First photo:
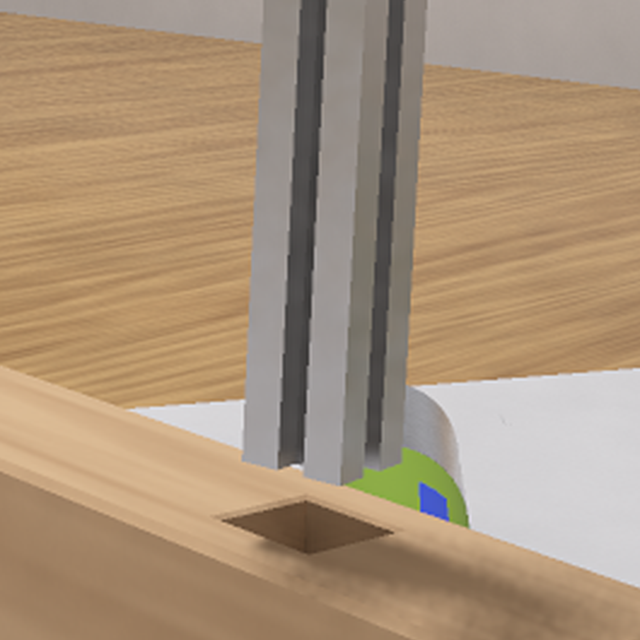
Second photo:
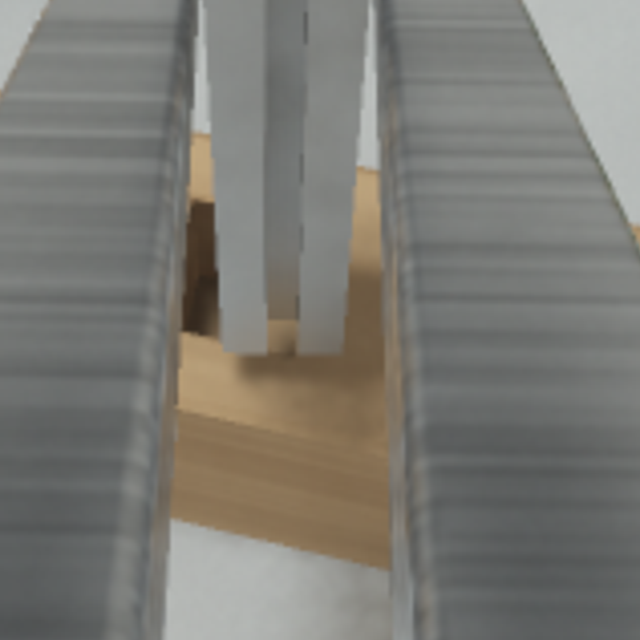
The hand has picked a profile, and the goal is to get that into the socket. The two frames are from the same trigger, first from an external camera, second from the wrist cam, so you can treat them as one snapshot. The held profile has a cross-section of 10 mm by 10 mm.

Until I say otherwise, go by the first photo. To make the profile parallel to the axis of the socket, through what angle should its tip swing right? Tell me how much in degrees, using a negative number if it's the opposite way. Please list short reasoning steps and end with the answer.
Tip at (322, 462)
30 mm back along its center line: (339, 122)
If it were straight, that would be at (339, 122)
The difference has a component of 0.0 px right
At about 11.8 px/mm, that's 0.0 / 11.8 = 0.0 mm
Its upper end leans asin(0.0 / 30) = 0° that way
=> 0

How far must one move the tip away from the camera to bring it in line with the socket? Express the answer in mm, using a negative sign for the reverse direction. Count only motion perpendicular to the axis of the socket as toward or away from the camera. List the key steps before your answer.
The first photo: tip at (322, 462), socket at (307, 523)
The second photo: tip at (282, 293), socket at (241, 273)
Let g be the gap along the axis, d the offset away from the first photo's camera, and s the offset to the right in the first photo
s ≈ 1.0 mm
In the first photo it looks 5.3 mm out along the axis: 0.95 g + 0.3 d = 5.3
In the second photo it looks -1.7 mm out along the axis: 0.33 g + 0.83 d + 0.46 s = -1.7
Solving: g = 7.3 mm, d = -5.5 mm
=> 5.5

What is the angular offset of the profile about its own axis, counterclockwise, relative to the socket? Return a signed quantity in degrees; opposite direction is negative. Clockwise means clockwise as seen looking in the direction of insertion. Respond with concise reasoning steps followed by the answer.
Across its tip, its midline runs from (274, 450) to (371, 474)
Matched to the socket, that would run from (281, 448) to (364, 476)
So it's rolled about 11° counterclockwise
=> 11

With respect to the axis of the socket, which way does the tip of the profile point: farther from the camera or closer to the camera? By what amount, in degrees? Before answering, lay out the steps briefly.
If it were straight, the profile would be seen about 74° from end-on
It's seen about 74° from end-on
Its upper end leans 74 - 74 = 0°
=> 0°
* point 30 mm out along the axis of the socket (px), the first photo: (324, 195)
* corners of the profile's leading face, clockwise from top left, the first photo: (241, 461), (305, 439), (401, 462), (340, 486)
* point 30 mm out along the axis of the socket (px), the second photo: (236, 137)
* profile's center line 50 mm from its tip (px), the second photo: (286, 34)
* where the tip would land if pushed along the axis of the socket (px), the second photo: (282, 322)
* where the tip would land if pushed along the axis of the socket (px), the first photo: (317, 543)
